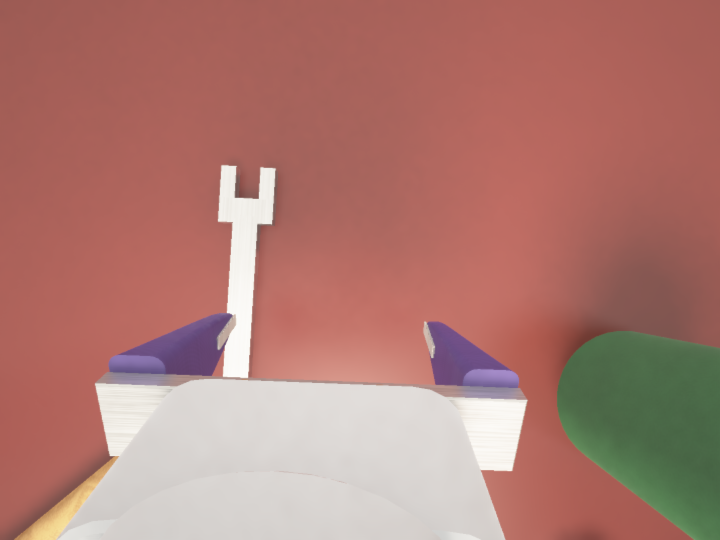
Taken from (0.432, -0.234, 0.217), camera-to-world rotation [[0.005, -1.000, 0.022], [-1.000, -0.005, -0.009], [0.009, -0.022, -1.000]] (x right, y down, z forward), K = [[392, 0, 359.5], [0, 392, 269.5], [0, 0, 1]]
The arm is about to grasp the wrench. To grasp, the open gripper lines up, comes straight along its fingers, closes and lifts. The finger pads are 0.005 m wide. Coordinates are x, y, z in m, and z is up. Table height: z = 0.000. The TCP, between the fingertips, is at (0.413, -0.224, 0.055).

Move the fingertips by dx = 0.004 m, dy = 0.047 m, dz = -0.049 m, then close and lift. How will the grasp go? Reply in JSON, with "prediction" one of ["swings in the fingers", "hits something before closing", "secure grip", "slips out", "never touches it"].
{"prediction": "secure grip"}
